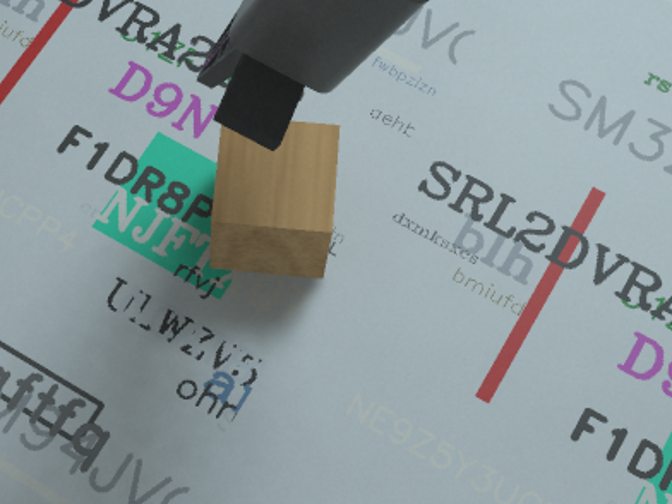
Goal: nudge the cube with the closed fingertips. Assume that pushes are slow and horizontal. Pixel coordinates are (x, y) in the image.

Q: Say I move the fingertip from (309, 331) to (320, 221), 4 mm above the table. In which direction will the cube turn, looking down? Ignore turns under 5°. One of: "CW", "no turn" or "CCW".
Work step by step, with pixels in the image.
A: In the image, it goes mostly up.
The center of mass is at (273, 198). Projected to the push's height, it's at (271, 216).
The push's line passes right of the center of mass.
Pushing up, right of the center of mass, turns it counterclockwise.
Answer: CCW
